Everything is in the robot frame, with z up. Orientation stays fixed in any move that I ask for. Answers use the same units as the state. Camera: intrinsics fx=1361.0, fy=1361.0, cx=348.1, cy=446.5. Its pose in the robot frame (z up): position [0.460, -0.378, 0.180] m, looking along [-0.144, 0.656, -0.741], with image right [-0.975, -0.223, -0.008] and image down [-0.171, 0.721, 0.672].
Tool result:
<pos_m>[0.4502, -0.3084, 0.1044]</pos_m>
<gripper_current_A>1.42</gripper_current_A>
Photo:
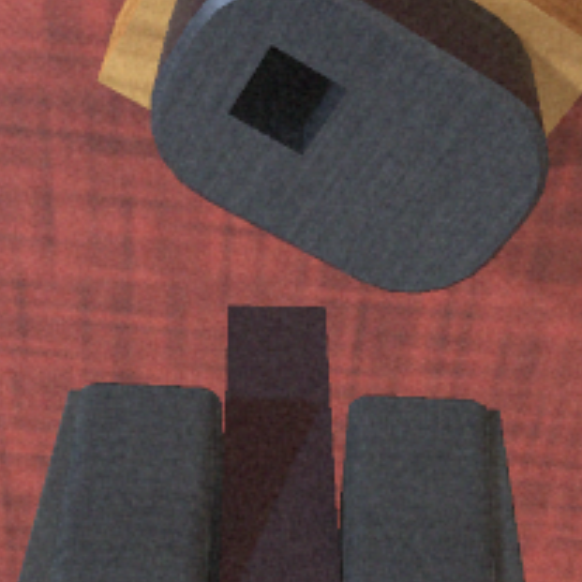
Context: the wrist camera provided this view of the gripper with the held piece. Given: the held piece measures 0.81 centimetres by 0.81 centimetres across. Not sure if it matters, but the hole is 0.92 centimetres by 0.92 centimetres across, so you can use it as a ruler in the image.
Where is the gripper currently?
[0.4502, -0.3084, 0.1044]
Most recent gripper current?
1.42 A
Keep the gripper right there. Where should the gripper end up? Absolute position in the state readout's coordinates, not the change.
[0.4502, -0.3084, 0.1044]
